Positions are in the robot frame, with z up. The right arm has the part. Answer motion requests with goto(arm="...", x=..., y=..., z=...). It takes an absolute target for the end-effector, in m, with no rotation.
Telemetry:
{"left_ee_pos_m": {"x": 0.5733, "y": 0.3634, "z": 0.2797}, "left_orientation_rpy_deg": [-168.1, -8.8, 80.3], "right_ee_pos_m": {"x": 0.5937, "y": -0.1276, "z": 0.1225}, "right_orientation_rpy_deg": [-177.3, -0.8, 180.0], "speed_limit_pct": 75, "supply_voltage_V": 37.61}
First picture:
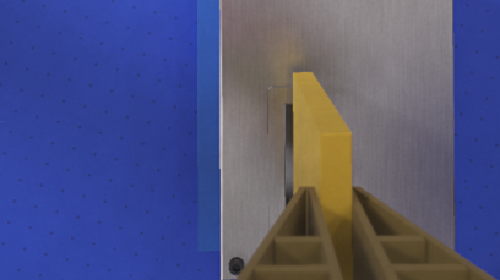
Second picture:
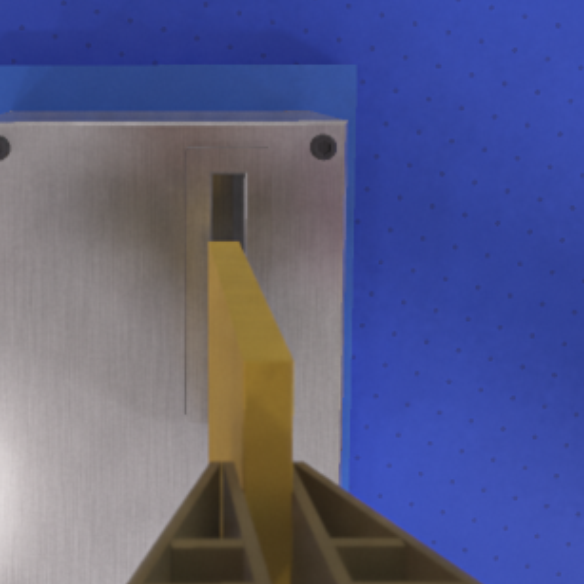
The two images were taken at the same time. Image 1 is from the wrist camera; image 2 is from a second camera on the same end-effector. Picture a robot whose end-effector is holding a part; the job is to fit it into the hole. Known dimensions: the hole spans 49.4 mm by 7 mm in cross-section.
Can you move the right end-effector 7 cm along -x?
goto(arm="right", x=0.5237, y=-0.1276, z=0.1225)
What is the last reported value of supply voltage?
37.61 V
